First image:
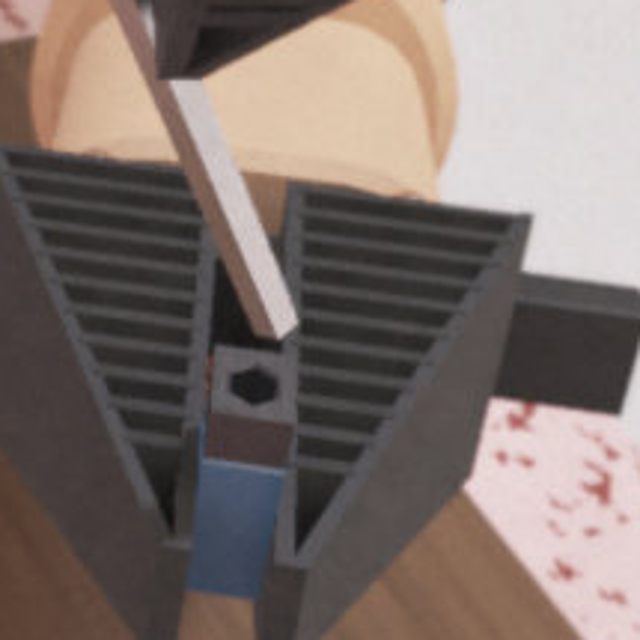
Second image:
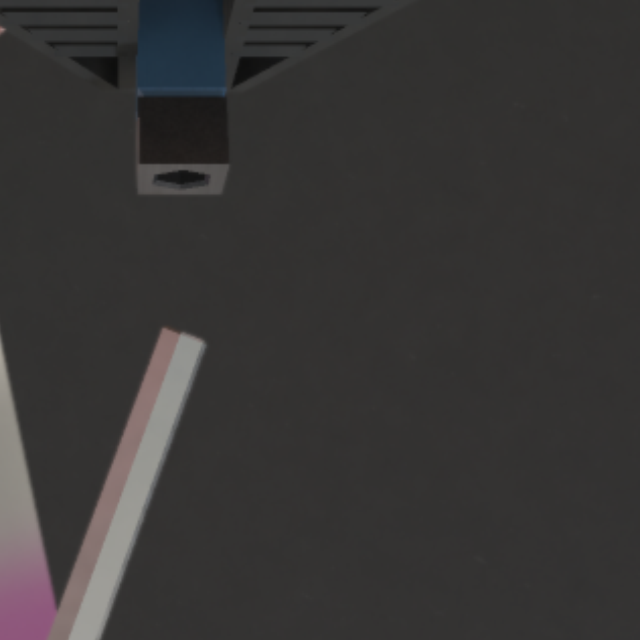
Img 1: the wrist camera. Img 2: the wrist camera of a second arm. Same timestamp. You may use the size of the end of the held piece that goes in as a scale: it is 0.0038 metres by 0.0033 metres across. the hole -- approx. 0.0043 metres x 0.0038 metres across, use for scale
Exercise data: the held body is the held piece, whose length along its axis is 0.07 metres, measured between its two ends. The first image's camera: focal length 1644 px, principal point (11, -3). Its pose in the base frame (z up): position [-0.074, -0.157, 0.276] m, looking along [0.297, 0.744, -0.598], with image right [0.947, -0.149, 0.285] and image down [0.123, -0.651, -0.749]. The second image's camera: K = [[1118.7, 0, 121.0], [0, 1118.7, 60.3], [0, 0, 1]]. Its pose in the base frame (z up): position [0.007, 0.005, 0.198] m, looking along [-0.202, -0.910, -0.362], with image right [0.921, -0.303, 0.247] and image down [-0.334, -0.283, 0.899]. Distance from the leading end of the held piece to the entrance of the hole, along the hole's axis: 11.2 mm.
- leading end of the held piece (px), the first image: (274, 320)
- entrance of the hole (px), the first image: (254, 383)
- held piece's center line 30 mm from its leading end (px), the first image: (165, 62)
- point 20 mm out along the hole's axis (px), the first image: (288, 202)
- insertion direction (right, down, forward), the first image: [-0.05, 0.83, 0.56]
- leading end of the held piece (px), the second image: (185, 333)
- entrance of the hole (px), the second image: (181, 180)
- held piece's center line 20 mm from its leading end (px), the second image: (91, 591)
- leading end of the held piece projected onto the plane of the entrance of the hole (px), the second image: (182, 194)
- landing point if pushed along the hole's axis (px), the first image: (255, 419)
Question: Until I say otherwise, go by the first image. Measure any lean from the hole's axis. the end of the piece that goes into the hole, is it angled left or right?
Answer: right
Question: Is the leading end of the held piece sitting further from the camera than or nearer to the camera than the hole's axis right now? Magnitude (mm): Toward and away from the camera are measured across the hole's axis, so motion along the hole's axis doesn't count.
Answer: nearer, 3.8 mm
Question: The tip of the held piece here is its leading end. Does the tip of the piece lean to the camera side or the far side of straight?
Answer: It leans to the far side, by 14°.
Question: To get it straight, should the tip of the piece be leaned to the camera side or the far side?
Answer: Lean it 14° to the camera side.
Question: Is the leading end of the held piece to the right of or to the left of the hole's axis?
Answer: right
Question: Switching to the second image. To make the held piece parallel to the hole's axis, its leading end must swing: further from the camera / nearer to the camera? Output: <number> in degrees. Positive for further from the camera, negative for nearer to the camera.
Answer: 11
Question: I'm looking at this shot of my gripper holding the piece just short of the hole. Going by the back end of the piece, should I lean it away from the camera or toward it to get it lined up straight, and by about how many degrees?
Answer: Toward the camera, 11°
